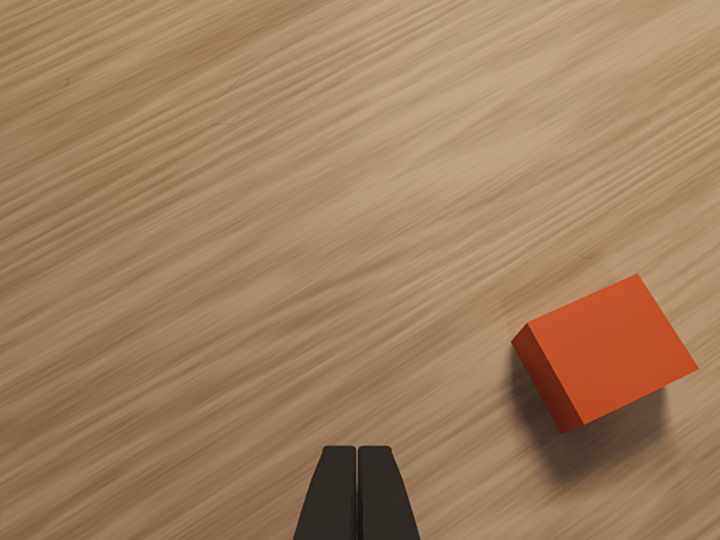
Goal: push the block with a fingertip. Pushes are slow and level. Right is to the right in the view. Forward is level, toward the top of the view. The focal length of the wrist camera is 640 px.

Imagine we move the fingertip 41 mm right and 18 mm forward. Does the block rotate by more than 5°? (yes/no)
no
